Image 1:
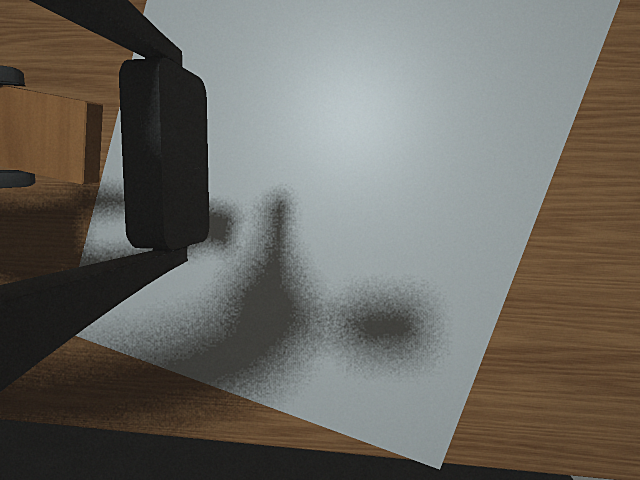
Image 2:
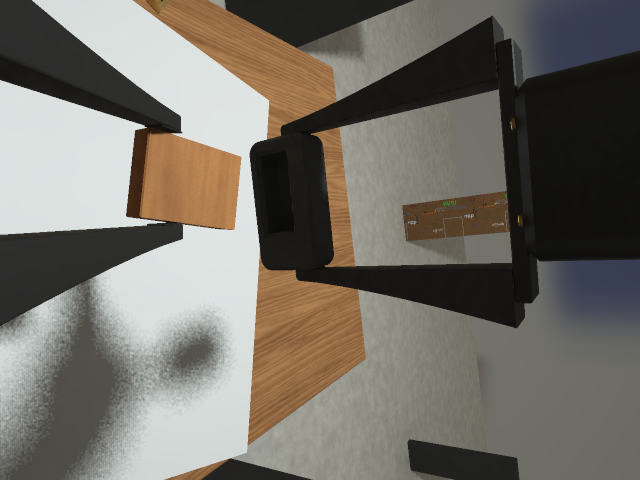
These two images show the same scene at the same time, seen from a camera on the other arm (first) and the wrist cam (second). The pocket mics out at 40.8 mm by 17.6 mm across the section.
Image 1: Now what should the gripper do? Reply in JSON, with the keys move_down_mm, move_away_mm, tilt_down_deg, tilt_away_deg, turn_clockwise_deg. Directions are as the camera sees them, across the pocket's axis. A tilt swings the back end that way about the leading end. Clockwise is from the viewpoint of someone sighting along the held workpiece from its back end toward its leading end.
{"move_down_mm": 0.3, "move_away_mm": -2.0, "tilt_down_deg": 11, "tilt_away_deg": -2, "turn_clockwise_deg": -6}
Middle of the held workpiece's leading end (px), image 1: (93, 144)
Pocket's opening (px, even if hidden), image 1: (152, 144)
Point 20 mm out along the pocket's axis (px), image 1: (107, 144)
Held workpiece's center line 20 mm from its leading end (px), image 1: (52, 135)
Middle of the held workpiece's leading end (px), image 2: (231, 193)
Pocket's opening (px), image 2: (274, 193)
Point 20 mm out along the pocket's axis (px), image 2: (246, 194)
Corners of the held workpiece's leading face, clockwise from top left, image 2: (227, 159), (241, 158), (234, 228), (221, 228)
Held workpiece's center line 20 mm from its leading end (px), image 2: (195, 185)
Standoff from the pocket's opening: 28.1 mm
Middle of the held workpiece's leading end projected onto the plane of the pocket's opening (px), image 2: (271, 192)
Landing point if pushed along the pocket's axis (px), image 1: (155, 143)
